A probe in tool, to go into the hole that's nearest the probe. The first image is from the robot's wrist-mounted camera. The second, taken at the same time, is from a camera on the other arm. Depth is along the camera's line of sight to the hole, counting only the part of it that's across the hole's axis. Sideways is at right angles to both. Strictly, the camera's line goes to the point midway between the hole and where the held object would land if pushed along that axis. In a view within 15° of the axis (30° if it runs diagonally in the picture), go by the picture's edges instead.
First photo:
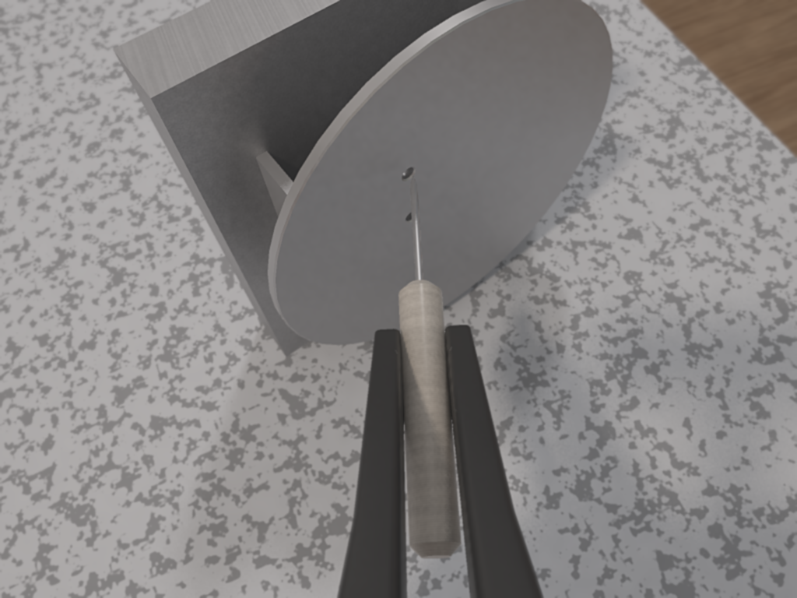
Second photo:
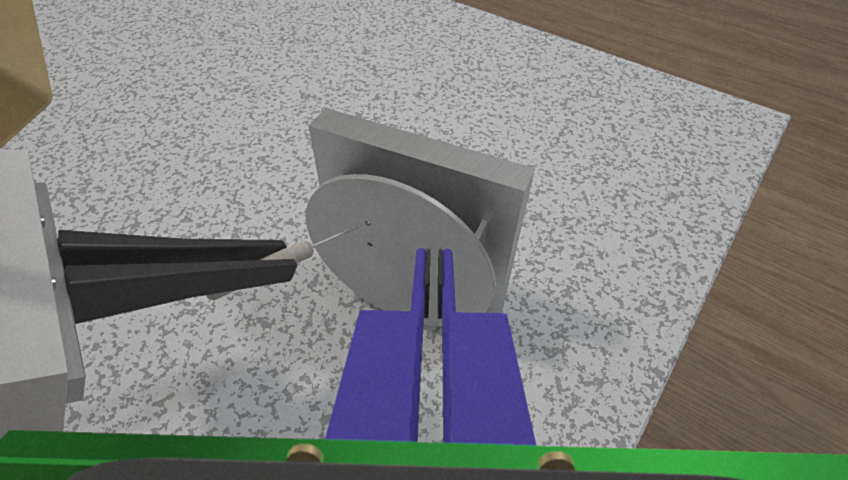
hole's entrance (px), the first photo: [408, 174]
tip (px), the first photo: [413, 176]
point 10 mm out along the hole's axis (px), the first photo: [434, 199]
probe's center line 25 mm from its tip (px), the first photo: [418, 266]
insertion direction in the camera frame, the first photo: [-0.59, -0.69, 0.42]
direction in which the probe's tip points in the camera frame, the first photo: [-0.04, -0.89, 0.46]
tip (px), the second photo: [363, 223]
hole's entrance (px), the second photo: [367, 223]
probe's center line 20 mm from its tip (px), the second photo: [329, 239]
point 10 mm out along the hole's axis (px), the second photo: [358, 236]
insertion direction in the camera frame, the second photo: [0.41, -0.69, 0.60]
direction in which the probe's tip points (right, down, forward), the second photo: [0.85, -0.40, 0.33]
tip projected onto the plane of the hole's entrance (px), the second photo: [366, 220]
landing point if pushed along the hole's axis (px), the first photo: [406, 169]

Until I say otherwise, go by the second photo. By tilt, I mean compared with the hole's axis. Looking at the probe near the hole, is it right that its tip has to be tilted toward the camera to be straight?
No

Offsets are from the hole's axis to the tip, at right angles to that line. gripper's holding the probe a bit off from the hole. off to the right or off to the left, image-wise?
to the left

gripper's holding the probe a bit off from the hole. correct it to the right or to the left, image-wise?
to the right

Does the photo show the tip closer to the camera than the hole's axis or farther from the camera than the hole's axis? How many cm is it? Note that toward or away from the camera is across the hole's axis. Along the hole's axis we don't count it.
0.2 cm closer

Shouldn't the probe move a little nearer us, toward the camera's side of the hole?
No
